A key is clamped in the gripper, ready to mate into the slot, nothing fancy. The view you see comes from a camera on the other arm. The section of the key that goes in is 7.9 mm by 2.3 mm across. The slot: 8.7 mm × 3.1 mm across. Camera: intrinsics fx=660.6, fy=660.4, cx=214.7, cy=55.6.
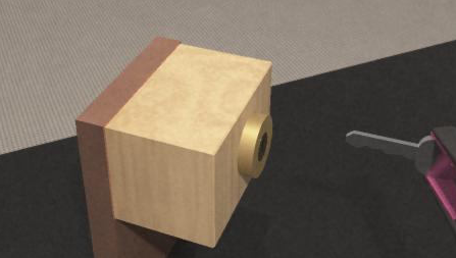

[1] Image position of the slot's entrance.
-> (262, 146)

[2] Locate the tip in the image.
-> (346, 137)

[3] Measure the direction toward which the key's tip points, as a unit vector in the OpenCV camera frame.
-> [-0.96, -0.19, 0.23]

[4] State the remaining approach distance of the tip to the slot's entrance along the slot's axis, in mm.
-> 35 mm

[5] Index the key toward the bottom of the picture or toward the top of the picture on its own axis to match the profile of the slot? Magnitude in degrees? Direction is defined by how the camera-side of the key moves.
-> Can't tell exactly from this view: probably between 17.0° up and 11.0° down. I'd look again from closer, or from another side.

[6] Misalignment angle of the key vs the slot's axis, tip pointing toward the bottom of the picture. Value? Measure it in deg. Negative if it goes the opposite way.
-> 0.8

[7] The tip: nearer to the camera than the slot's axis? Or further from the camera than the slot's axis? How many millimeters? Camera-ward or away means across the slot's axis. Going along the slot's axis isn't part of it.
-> 7 mm further

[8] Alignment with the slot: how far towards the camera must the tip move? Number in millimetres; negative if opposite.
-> 7

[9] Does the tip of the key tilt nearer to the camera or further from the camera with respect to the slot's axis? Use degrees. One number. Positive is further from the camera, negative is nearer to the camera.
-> -5.6

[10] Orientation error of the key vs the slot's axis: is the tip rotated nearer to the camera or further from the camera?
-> Nearer
